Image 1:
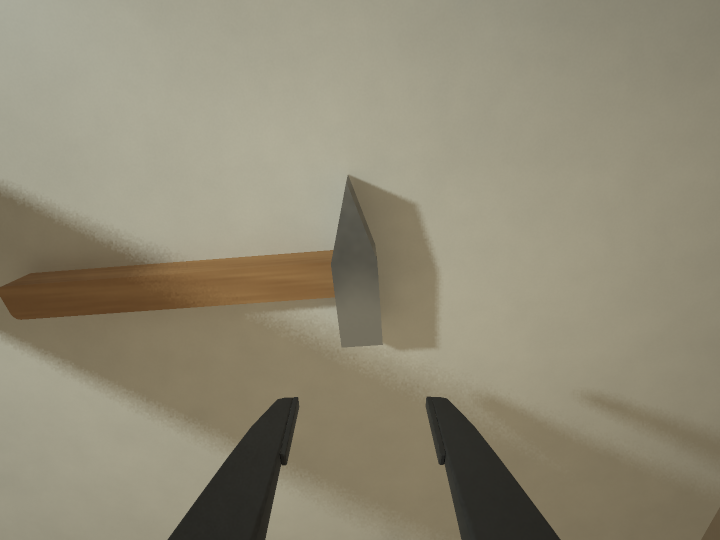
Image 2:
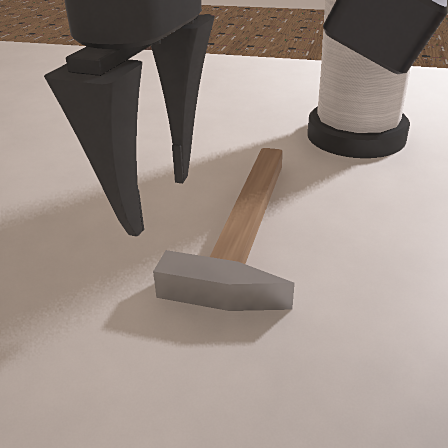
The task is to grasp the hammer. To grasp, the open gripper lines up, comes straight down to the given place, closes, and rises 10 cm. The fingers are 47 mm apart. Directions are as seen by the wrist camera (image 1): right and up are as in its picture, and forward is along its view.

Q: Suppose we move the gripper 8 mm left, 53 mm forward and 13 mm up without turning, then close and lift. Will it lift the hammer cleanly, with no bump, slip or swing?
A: No

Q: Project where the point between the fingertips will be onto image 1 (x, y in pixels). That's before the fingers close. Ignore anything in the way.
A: (346, 336)

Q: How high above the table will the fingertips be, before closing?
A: 5 mm

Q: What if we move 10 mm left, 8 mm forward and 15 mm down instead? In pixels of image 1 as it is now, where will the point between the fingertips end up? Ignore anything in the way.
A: (337, 430)

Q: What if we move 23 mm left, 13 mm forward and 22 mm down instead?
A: (306, 442)

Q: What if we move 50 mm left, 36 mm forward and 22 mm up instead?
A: (257, 326)
